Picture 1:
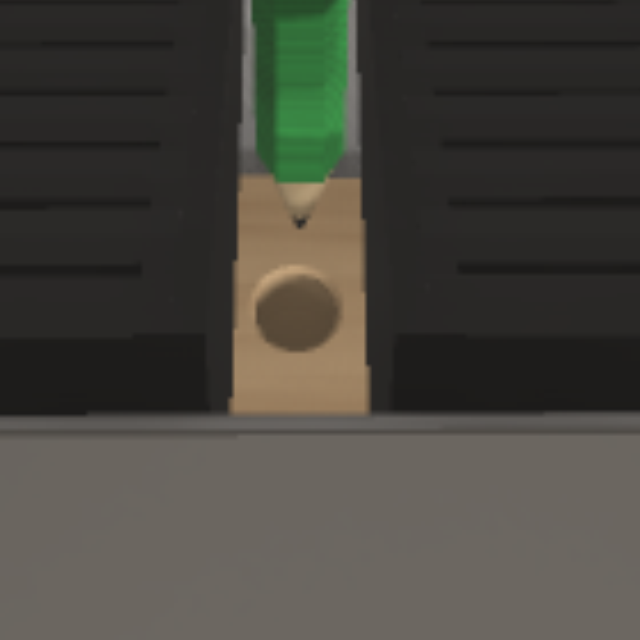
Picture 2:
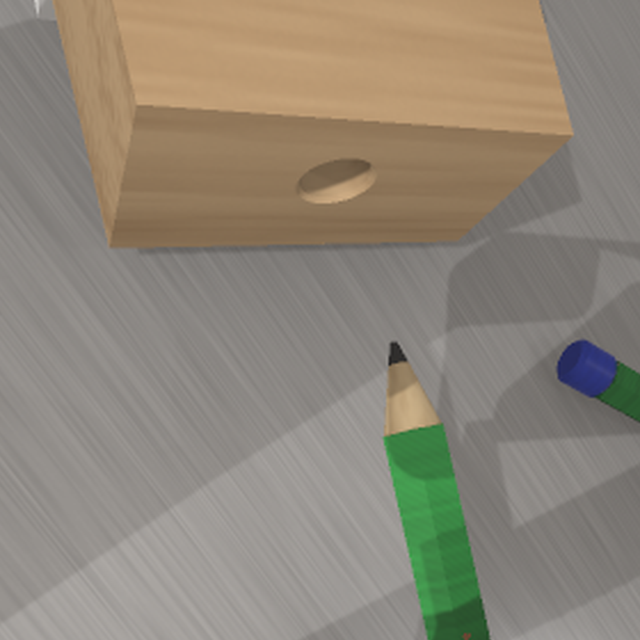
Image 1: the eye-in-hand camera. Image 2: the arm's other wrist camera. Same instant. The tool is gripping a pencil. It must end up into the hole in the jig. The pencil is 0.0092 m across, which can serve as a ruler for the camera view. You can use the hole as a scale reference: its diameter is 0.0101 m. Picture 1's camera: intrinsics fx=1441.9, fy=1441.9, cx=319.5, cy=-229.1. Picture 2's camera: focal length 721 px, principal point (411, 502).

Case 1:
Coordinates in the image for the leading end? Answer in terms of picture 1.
(300, 225)

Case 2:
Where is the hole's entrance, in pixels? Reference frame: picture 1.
(296, 307)

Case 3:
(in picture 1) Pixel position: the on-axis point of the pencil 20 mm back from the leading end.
(300, 97)

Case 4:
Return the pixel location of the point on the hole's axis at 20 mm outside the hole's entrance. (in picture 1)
(300, 213)

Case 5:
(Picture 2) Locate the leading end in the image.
(393, 342)

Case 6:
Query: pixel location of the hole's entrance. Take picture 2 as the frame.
(336, 182)

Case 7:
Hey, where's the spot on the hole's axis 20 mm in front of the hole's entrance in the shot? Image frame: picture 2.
(370, 321)

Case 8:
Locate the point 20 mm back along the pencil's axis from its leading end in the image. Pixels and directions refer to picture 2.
(426, 491)

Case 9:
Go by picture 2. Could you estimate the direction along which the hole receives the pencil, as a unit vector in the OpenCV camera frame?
[-0.24, -0.97, 0.04]

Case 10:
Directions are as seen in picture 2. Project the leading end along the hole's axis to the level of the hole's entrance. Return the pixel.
(349, 163)

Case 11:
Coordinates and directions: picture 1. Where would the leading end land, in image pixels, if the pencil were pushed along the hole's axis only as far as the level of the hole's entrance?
(295, 342)

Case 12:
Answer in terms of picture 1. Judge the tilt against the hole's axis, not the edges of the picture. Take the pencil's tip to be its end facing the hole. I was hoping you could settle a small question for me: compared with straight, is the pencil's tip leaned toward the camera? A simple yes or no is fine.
Yes

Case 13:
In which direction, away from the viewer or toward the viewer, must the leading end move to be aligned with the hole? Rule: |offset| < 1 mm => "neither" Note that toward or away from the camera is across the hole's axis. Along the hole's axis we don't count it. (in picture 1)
Away
